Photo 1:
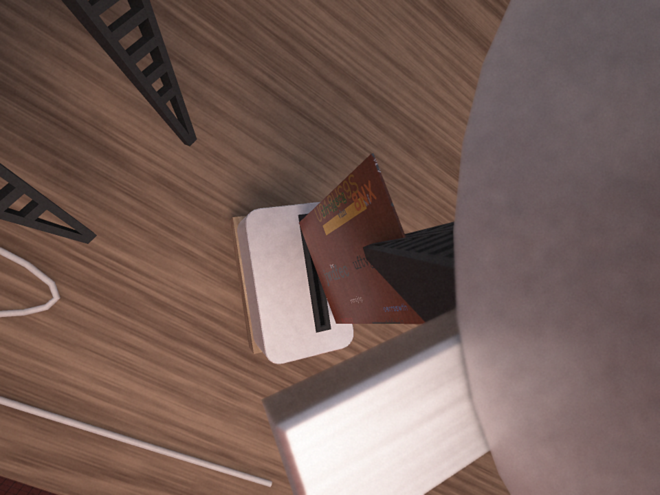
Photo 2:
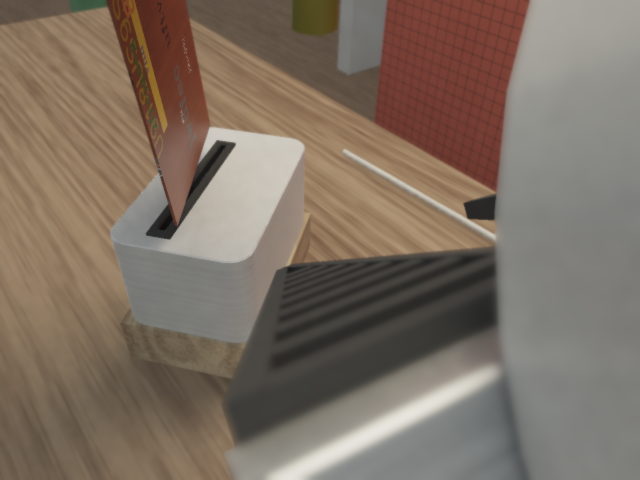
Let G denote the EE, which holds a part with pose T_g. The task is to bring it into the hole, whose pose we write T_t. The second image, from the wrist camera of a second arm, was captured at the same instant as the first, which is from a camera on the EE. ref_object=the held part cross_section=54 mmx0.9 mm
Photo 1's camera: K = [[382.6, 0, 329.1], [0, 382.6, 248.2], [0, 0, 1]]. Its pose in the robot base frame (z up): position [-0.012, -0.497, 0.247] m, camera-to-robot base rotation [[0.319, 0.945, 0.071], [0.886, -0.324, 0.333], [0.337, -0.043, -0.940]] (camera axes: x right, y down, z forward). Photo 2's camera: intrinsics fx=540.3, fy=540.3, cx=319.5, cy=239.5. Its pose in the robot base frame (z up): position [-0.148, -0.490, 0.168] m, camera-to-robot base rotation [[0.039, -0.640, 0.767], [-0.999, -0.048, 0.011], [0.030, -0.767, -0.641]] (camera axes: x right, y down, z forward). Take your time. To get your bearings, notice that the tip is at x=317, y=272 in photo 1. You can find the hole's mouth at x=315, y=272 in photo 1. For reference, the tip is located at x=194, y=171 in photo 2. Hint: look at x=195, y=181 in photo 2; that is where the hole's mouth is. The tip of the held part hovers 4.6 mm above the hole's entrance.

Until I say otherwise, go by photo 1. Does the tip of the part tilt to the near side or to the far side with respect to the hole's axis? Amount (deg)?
1 degree to the far side
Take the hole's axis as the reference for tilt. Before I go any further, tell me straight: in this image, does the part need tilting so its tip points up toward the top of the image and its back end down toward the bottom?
Yes
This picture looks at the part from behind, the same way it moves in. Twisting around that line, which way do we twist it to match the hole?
Clockwise.
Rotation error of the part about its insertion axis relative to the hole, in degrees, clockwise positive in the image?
-10
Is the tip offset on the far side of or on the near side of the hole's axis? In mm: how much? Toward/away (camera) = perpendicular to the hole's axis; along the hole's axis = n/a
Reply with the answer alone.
0 mm
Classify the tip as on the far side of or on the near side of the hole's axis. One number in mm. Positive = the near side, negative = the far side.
0
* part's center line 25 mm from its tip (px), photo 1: x=334, y=265
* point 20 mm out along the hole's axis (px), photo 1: x=328, y=273
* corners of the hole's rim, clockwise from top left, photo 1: x=305, y=219, x=309, y=219, x=325, y=324, x=321, y=325
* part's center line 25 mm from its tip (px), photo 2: x=179, y=110
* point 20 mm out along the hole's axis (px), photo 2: x=188, y=131
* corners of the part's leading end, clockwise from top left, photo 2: x=207, y=127, x=209, y=127, x=178, y=223, x=176, y=223
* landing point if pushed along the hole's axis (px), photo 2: x=196, y=182
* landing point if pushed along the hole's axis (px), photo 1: x=315, y=272
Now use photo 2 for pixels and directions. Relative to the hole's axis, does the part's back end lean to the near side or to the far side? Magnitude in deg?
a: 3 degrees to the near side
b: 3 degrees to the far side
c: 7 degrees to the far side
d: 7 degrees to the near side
d
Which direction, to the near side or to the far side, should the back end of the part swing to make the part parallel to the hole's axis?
far side
